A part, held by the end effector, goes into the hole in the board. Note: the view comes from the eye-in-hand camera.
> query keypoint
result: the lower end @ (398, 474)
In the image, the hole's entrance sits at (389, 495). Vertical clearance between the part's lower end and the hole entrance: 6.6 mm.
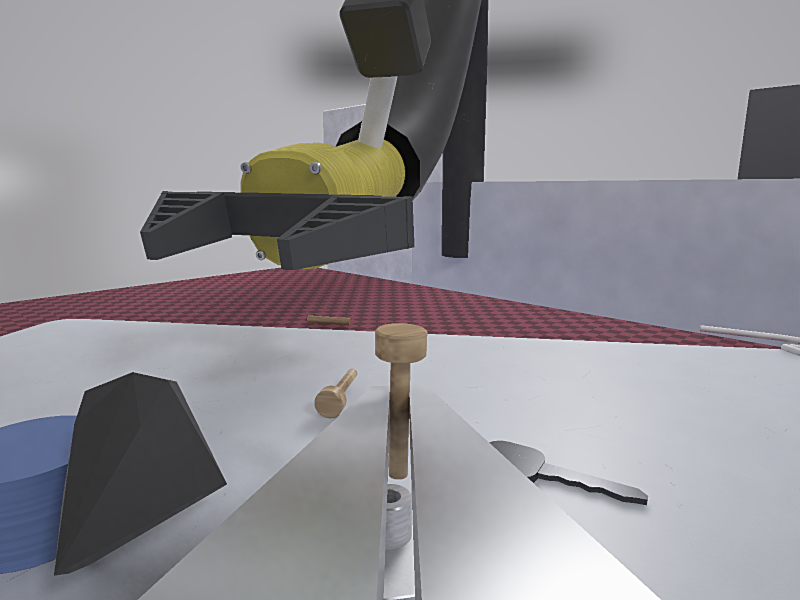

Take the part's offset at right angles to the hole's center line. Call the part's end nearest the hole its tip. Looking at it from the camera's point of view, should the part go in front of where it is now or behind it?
behind

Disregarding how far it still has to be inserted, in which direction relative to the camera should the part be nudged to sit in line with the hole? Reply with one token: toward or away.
away

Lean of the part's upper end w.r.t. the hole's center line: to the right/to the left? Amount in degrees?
Right, 1 deg
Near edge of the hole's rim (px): (389, 502)
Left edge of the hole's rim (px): (377, 495)
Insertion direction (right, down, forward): [0.00, 0.98, 0.21]
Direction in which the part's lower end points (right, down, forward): [-0.02, 0.98, 0.22]
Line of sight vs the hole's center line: 57 deg
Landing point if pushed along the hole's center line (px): (398, 498)
